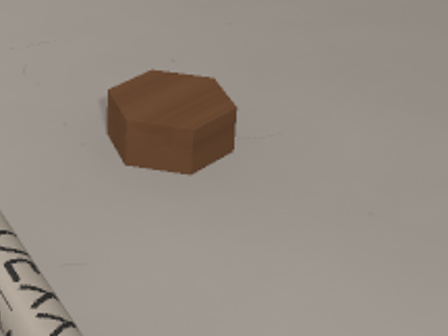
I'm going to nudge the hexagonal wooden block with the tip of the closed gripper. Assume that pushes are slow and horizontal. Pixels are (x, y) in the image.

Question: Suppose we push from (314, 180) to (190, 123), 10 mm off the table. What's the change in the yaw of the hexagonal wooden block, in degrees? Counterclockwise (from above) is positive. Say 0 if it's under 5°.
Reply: 0
